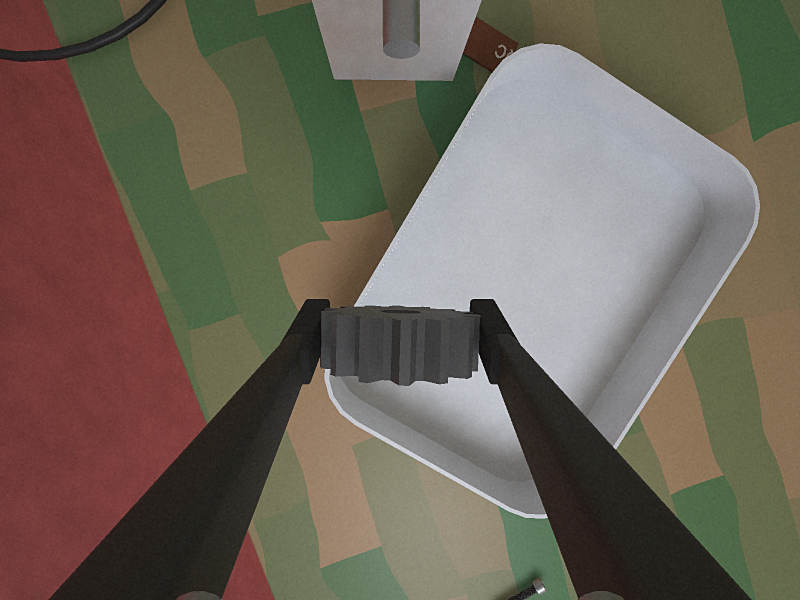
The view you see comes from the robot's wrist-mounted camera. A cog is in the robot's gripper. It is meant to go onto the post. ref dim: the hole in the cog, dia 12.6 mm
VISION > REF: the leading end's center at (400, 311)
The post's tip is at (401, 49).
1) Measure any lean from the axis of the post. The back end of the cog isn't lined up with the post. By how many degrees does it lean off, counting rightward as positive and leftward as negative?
-1.8°
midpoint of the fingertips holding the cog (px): (400, 313)
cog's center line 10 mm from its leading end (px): (399, 343)
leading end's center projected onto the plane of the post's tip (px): (400, 55)

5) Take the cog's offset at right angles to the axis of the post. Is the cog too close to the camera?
No.
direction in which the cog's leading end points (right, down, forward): [0.03, -1.00, -0.06]

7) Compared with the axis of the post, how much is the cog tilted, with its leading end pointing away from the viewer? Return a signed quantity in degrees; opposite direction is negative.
1.2

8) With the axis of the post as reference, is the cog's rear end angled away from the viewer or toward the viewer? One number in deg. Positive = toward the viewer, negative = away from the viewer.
1.2
